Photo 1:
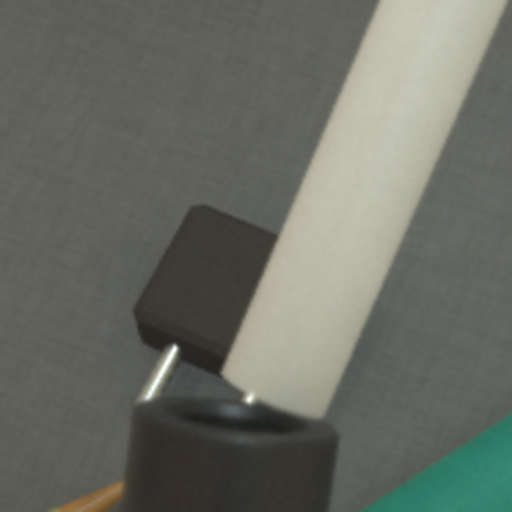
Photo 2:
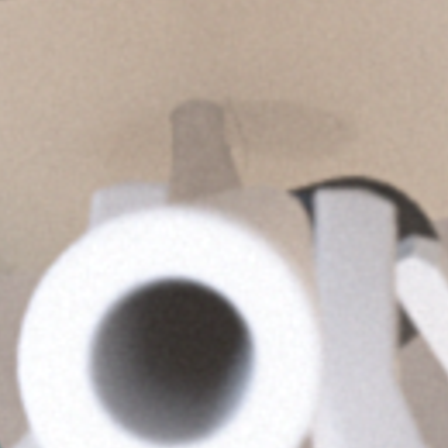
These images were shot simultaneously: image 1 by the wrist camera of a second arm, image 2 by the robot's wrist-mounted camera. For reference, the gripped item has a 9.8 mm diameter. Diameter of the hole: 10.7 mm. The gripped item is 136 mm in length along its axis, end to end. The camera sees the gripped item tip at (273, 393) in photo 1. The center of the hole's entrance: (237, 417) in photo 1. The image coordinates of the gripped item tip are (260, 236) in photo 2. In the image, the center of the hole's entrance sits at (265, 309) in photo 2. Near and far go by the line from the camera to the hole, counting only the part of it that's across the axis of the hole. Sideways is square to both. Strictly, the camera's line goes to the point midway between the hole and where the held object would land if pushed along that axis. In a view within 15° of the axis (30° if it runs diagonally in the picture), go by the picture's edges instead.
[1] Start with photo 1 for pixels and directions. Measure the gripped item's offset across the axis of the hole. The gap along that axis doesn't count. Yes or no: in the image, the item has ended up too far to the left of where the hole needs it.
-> No
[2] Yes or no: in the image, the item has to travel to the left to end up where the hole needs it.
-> Yes
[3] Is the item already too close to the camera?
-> No
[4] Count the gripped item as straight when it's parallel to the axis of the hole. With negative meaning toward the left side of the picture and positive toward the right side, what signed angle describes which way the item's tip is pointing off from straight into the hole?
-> -15°
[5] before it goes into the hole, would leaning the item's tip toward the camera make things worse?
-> no
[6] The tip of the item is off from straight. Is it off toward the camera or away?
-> away
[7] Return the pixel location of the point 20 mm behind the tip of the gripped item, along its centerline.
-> (363, 184)
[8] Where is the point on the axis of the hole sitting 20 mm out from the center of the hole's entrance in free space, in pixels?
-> (268, 182)
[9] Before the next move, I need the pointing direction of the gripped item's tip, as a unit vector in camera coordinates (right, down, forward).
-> [-0.39, 0.90, 0.21]
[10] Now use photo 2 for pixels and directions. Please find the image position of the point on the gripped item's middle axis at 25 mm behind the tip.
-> (254, 245)
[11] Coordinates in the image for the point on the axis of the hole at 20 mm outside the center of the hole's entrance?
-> (202, 338)
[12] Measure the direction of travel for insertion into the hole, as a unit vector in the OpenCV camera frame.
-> [0.27, 0.00, 0.96]
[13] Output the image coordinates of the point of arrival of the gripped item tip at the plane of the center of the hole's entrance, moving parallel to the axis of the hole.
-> (264, 234)
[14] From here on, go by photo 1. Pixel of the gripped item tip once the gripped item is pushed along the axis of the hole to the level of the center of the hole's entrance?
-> (270, 409)
